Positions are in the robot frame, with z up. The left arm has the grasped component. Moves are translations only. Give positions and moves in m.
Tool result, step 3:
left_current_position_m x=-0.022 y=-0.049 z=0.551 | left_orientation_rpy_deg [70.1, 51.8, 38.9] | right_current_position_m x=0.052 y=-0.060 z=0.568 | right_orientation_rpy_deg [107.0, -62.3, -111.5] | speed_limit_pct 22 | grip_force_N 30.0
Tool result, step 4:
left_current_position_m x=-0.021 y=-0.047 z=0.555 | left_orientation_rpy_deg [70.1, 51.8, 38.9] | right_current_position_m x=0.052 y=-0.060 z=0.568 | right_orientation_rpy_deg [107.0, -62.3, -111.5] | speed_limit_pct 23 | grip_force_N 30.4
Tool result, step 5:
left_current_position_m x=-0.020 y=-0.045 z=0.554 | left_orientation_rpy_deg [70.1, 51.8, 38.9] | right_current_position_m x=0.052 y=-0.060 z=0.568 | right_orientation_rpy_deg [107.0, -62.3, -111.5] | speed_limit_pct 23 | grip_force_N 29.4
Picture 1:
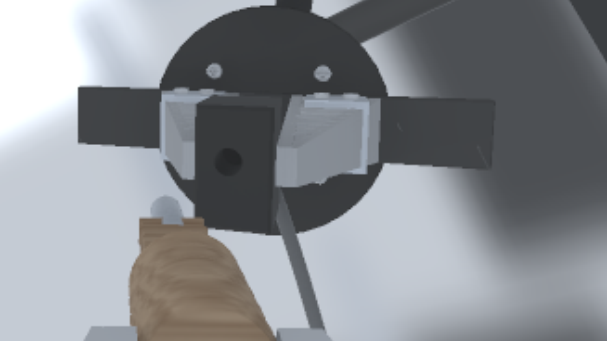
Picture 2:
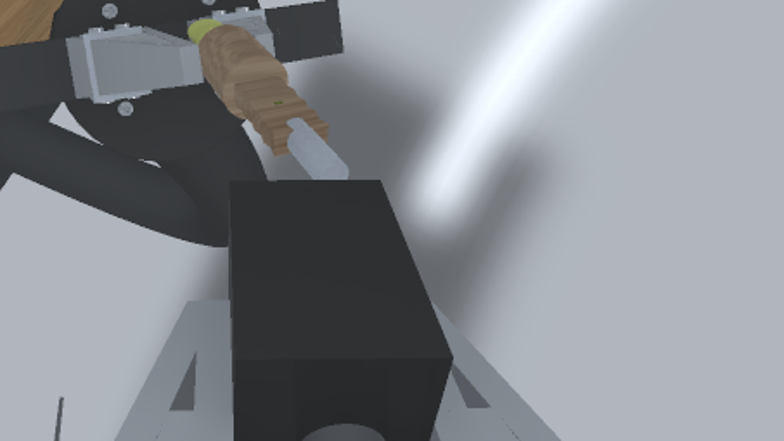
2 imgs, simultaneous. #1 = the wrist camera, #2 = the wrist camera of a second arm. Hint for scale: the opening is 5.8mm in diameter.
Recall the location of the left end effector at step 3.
x=-0.022 y=-0.049 z=0.551
